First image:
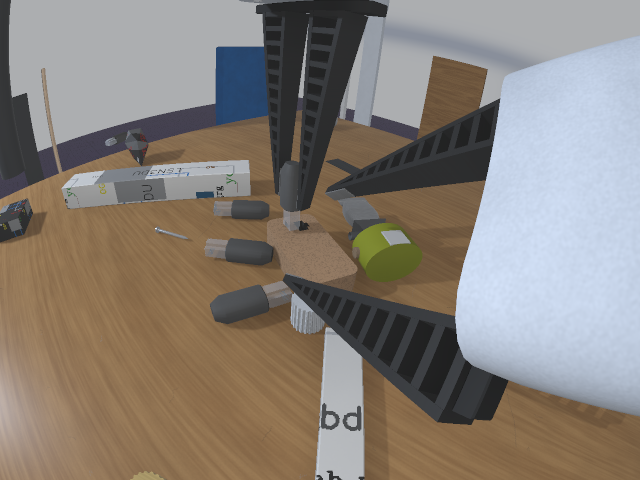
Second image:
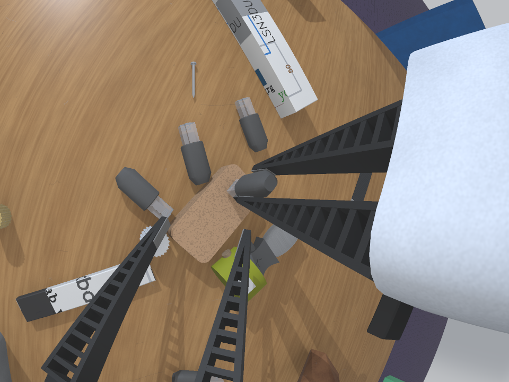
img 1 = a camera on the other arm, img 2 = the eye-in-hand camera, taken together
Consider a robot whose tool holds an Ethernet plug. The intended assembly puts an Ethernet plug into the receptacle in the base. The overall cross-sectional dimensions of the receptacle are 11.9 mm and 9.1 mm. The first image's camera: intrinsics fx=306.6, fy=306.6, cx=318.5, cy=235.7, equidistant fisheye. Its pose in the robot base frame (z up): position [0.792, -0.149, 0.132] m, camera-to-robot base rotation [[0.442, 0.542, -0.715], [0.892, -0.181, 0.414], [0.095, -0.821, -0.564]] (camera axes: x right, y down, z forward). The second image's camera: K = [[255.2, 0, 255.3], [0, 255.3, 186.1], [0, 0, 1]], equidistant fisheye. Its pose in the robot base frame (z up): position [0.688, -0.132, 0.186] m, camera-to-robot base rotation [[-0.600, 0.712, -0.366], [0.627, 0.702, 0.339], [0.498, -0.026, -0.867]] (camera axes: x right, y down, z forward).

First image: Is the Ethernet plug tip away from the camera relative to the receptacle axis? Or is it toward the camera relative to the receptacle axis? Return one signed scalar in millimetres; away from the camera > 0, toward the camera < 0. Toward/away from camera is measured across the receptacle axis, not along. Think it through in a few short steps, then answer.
The first image: tip at (290, 226), receptacle at (300, 225)
The second image: tip at (234, 188), receptacle at (241, 195)
Let g be the gap along the axis, d the offset away from the first image's camera, and s the offset to the right in the first image
s ≈ -6.9 mm
In the first image it looks -1.1 mm out along the axis: 0.84 g + 0.54 d + 0.01 s = -1.1
In the second image it looks -5.2 mm out along the axis: 0.45 g + 0.83 d + 0.33 s = -5.2
Solving: g = 1.6 mm, d = -4.4 mm
=> -4.4
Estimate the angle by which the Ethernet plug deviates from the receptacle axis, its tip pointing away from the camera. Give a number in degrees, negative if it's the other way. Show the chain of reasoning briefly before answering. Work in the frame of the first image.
If it were straight, the Ethernet plug would be seen about 57° from end-on
It's seen about 61° from end-on
Its back end leans 61 - 57 = 4° away from the camera, so its tip points toward the camera
=> -4
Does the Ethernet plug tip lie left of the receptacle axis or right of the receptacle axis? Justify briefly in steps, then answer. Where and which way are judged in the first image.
Tip at (290, 226), receptacle at (300, 225)
Gap along the axis ≈ 1.5 mm
Pushed straight in, it lands at (290, 228)
Its miss has a component of 9.9 px left
Scale that way ≈ 1.45 px/mm
Offset = 9.9 / 1.45 = 6.8 mm
=> left
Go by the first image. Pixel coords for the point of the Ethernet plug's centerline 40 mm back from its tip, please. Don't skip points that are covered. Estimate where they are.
(292, 170)
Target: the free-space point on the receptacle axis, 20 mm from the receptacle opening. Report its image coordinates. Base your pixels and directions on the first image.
(302, 200)
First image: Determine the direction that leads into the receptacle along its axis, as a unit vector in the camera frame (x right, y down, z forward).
[-0.09, 0.82, 0.56]
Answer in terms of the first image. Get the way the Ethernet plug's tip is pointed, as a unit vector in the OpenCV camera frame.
[-0.06, 0.86, 0.50]
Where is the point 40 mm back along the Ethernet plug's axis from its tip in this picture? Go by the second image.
(266, 183)
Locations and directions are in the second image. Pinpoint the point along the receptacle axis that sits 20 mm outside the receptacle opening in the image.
(254, 195)
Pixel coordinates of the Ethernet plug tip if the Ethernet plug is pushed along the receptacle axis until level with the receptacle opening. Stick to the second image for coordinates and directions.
(233, 188)
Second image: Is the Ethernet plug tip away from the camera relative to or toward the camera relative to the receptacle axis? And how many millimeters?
toward, 6.4 mm
